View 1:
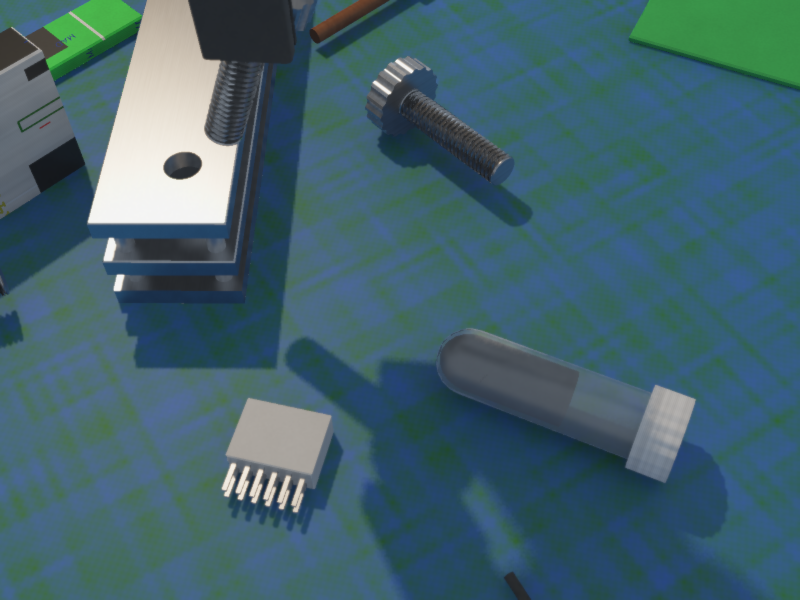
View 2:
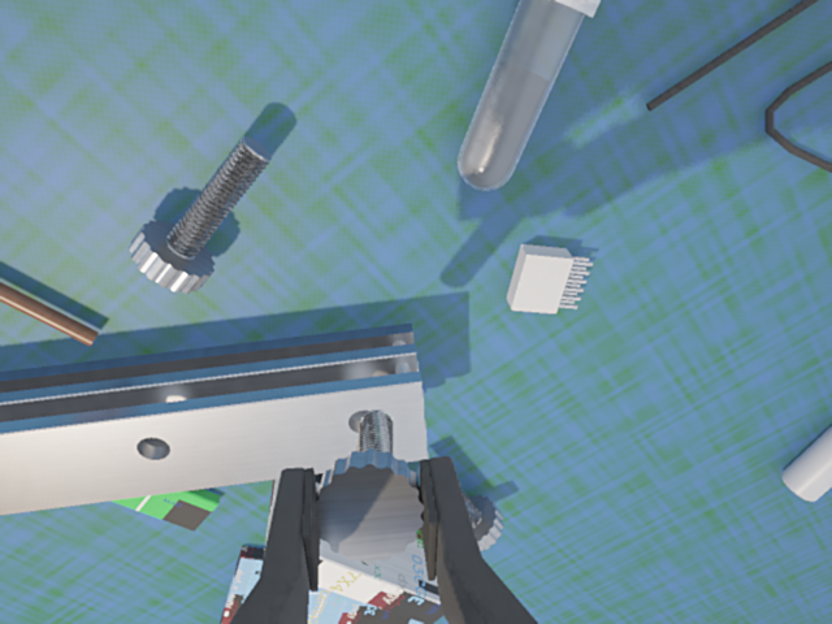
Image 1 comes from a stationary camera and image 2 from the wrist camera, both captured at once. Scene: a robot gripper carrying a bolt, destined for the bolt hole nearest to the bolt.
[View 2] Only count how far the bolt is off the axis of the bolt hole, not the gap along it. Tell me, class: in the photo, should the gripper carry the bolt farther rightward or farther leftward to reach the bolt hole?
It should carry it farther leftward.
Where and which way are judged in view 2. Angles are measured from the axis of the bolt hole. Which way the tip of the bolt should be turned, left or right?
It should be turned to the left.
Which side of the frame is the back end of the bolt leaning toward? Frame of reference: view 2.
Left
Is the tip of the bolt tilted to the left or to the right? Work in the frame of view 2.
The tip is tilted to the right.
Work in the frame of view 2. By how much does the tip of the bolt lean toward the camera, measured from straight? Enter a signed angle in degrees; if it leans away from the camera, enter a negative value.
-19.8°
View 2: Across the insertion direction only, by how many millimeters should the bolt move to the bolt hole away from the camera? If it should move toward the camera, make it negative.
+14.3 mm
